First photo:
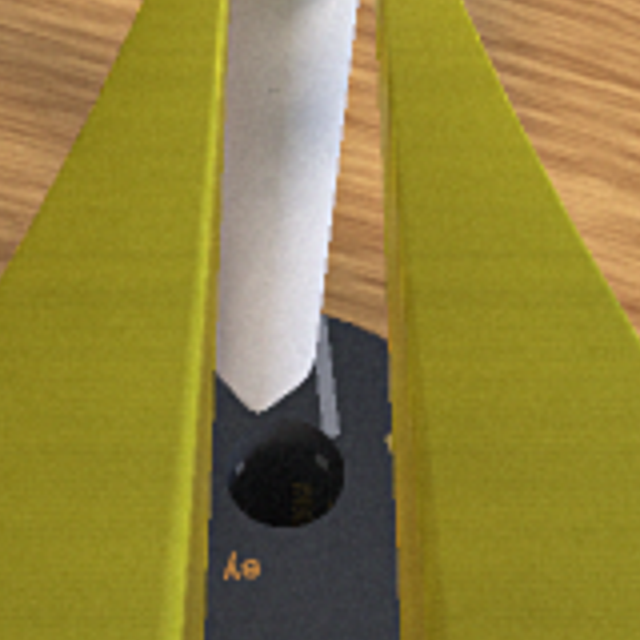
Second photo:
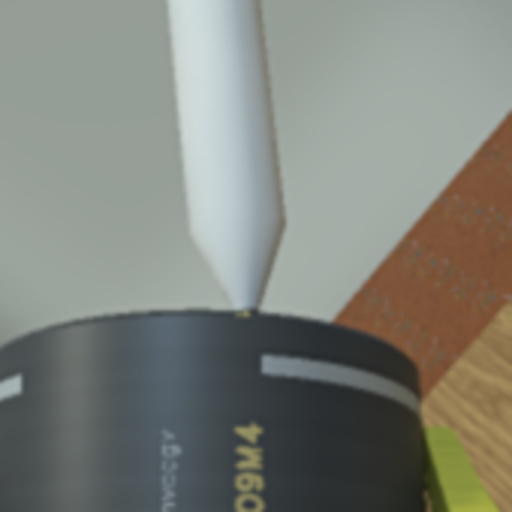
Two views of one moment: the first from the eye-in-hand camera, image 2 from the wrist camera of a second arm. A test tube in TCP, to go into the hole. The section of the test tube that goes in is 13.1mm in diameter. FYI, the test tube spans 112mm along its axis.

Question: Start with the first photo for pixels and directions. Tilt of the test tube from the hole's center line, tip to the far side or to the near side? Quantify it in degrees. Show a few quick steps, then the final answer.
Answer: Tip at (257, 399)
50 mm back along its center line: (279, 151)
If it were straight, that would be at (258, 119)
The difference has a component of 29.4 px to the near side
At about 6.82 px/mm, that's 29.4 / 6.82 = 4.3 mm
Its back end leans asin(4.3 / 50) = 5° that way, so its tip points to the far side
Answer: Far side, 5°

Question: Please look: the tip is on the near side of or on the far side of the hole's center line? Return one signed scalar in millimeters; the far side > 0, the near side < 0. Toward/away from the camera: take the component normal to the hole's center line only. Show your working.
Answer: The first photo: tip at (257, 399), hole at (285, 472)
The second photo: tip at (246, 312), hole at (215, 372)
Let g be the gap along the axis, d the offset away from the first photo's camera, and s the offset to the right in the first photo
s ≈ -3.6 mm
In the first photo it looks 8.4 mm out along the axis: 0.55 g + 0.83 d + 0.01 s = 8.4
In the second photo it looks 8.0 mm out along the axis: 0.96 g + 0.02 d + 0.28 s = 8.0
Solving: g = 9.3 mm, d = 4.0 mm
Answer: 4.0

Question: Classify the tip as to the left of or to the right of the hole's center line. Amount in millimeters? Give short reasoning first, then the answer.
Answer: Tip at (257, 399), hole at (285, 472)
Gap along the axis ≈ 9.3 mm
Pushed straight in, it lands at (257, 444)
Its miss has a component of 27.8 px left
Scale that way ≈ 7.76 px/mm
Offset = 27.8 / 7.76 = 3.6 mm
Answer: Left, 3.6 mm

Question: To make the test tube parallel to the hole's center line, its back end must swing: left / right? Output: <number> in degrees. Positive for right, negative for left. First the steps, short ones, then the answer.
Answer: Tip at (257, 399)
50 mm back along its center line: (279, 151)
If it were straight, that would be at (258, 119)
The difference has a component of 21.0 px right
At about 9.06 px/mm, that's 21.0 / 9.06 = 2.3 mm
Its back end leans asin(2.3 / 50) = 3° that way, so its tip points left
Answer: -3

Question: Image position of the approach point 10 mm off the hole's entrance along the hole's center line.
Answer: (286, 424)

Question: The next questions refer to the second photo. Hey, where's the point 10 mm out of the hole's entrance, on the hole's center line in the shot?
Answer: (215, 299)

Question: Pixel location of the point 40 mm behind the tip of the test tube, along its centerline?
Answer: (218, 42)

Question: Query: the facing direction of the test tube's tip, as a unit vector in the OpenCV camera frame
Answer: [0.09, 0.96, -0.27]

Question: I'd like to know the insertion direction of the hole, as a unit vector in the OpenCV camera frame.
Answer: [0.00, 0.95, -0.31]

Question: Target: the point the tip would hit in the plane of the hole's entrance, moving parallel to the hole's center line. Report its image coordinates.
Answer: (247, 379)

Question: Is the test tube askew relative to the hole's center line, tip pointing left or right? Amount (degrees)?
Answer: Right, 5°

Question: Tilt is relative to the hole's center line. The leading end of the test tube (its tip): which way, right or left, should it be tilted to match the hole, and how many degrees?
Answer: Left, 5°

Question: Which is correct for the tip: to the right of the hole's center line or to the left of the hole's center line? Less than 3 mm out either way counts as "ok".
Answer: Right

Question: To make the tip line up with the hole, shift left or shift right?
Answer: Left

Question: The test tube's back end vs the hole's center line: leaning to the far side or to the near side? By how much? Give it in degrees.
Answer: Near side, 2°
